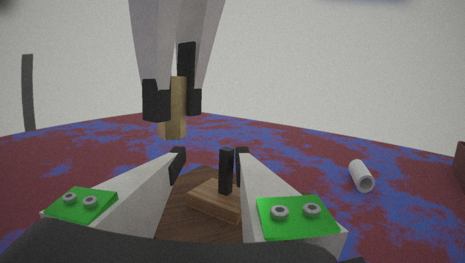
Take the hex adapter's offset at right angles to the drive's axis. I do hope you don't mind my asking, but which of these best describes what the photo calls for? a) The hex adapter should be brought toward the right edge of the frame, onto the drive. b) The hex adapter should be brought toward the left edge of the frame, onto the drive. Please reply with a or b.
a
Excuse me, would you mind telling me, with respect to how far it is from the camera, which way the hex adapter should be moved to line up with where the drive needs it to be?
Farther from the camera
